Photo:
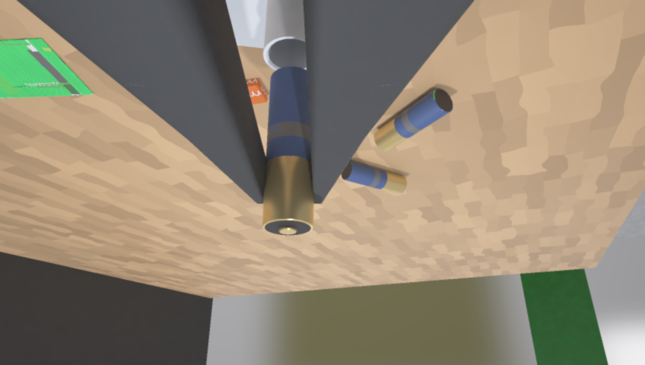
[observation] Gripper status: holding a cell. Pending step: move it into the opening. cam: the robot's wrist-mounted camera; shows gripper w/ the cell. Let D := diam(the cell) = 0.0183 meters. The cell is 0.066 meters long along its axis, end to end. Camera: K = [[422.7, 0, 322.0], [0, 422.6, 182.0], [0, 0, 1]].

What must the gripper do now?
It's lined up and straight, so guide it straight in.
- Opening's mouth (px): (291, 56)
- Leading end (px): (292, 80)
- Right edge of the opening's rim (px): (314, 58)
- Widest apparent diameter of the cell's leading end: 44 px
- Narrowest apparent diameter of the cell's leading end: 27 px
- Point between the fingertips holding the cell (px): (290, 184)
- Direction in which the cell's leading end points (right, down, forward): [0.00, -0.91, 0.41]
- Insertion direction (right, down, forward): [0.00, -0.91, 0.40]
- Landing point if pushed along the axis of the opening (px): (293, 56)
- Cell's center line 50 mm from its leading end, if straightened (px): (288, 190)
